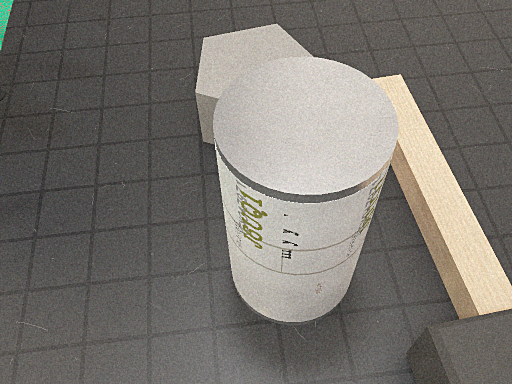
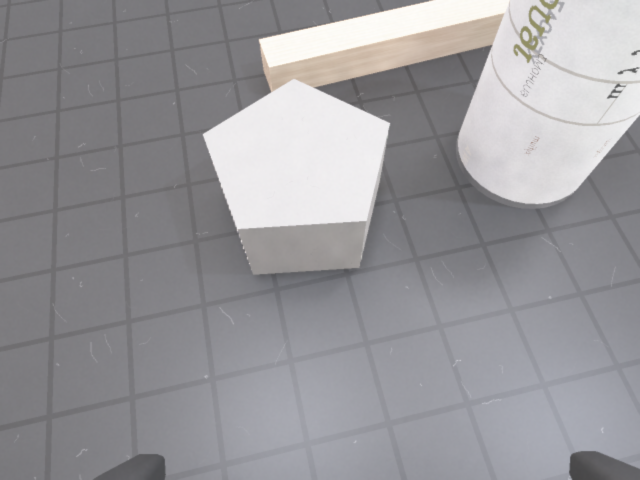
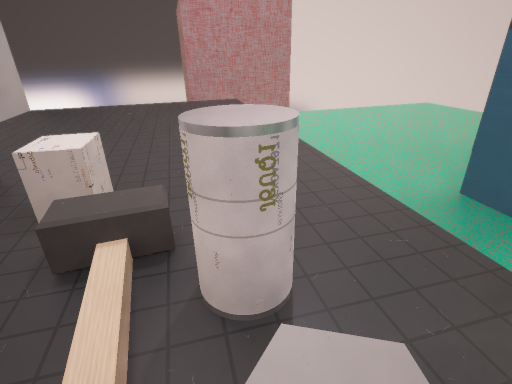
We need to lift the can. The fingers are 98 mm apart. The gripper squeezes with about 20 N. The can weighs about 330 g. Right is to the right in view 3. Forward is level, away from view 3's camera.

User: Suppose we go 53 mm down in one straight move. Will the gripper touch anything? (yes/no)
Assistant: no
